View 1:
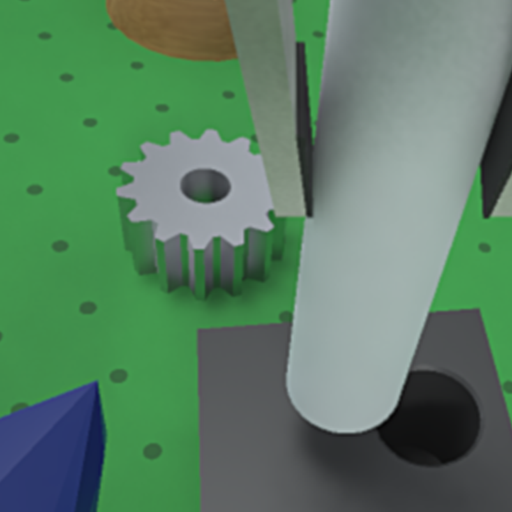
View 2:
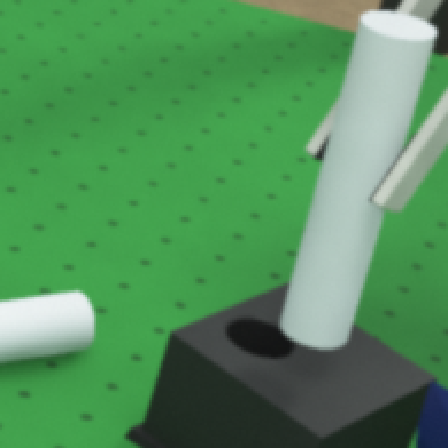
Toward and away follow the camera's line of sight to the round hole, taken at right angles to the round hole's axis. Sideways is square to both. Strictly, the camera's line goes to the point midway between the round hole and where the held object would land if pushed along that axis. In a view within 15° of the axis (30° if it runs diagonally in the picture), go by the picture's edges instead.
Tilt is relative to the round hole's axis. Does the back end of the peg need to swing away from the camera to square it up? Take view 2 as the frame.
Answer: No
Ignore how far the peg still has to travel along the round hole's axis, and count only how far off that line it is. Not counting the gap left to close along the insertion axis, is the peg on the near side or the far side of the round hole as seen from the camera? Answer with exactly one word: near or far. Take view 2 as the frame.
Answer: near
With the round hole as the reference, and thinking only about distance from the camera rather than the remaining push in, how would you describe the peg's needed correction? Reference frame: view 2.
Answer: Further from the camera
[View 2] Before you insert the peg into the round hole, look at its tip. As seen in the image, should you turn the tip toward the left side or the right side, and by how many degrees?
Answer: The left side, 3 degrees
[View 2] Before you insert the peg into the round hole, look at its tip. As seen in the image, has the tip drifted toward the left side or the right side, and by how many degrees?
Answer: The right side, 3 degrees
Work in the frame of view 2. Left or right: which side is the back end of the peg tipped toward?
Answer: Left
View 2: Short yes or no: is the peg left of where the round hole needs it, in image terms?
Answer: No
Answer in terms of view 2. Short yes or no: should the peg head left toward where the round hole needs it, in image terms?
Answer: Yes
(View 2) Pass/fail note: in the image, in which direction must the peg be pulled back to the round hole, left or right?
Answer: Left
